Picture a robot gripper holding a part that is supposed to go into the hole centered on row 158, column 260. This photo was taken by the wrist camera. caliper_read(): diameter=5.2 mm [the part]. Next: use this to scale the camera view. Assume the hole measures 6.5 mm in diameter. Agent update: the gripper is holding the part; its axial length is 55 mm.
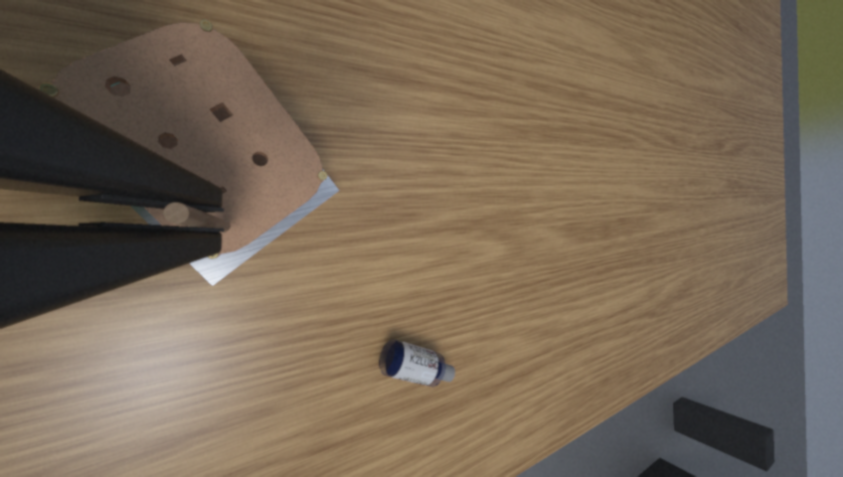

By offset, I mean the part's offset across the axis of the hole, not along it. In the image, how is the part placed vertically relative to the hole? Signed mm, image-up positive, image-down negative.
-30.2 mm
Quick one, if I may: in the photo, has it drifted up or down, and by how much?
Down, 30.2 mm
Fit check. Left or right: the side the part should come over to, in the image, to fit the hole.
Right
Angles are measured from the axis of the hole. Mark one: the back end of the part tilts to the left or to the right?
left
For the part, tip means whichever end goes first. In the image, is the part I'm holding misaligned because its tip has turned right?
Yes
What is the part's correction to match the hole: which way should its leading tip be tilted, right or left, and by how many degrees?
Left, 9 degrees
